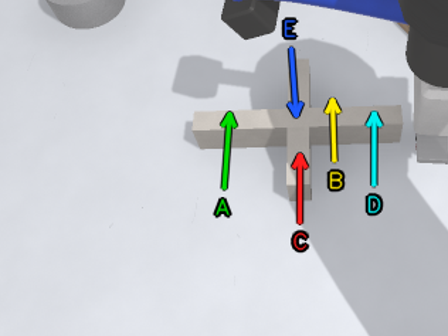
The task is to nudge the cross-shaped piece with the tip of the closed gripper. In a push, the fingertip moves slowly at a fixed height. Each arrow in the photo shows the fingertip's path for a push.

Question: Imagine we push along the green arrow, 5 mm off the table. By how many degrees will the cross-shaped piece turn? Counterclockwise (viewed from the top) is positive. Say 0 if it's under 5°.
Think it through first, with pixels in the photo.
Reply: The push goes from [224, 187] to [229, 114].
In the photo, it goes mostly up.
The center of mass is at [299, 127]. Projected to the push's height, it's at [300, 133].
The push's line passes left of the center of mass.
Pushing up, left of the center of mass, turns it clockwise.
Answer: -28
